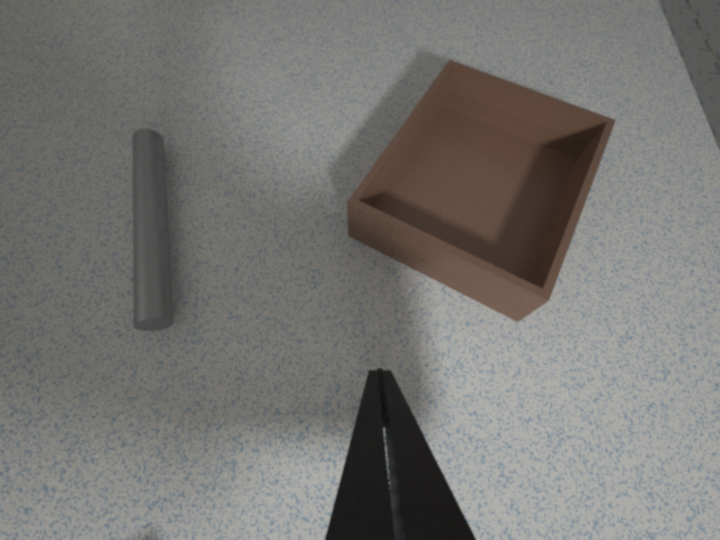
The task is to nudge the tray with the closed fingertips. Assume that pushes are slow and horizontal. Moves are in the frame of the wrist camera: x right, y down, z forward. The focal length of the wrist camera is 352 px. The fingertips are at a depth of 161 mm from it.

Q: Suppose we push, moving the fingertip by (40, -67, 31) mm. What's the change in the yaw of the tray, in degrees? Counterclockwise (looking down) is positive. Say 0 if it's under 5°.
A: 0

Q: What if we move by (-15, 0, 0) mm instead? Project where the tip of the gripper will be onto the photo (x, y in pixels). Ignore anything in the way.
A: (345, 379)

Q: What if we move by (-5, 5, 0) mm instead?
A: (367, 390)
